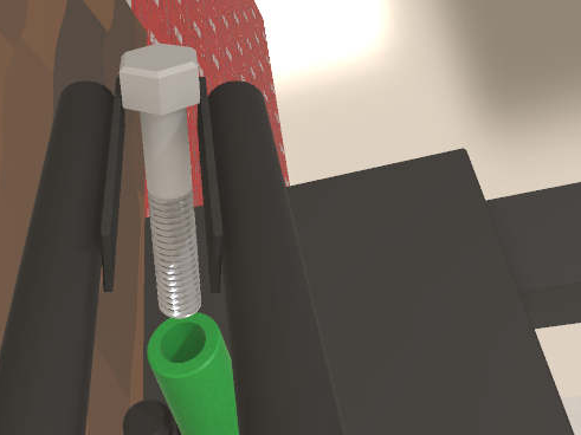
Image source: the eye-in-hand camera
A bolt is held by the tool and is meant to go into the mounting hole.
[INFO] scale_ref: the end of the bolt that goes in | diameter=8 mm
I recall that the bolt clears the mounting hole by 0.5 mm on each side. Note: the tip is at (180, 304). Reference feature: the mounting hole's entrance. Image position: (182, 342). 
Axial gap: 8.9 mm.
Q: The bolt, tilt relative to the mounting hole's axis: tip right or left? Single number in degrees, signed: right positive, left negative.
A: -14

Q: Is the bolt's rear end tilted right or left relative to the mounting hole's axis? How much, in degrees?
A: right, 14 degrees

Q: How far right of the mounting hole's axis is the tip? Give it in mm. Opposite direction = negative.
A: 2

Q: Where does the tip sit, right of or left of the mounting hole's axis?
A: right

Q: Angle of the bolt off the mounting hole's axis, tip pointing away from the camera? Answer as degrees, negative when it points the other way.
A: -1

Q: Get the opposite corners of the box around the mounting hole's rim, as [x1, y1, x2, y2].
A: [160, 322, 205, 362]

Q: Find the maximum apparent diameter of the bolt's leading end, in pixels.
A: 42 px

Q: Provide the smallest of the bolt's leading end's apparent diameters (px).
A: 29 px

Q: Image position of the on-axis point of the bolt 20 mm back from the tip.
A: (171, 209)

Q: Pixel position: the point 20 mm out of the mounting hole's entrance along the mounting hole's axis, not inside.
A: (149, 262)
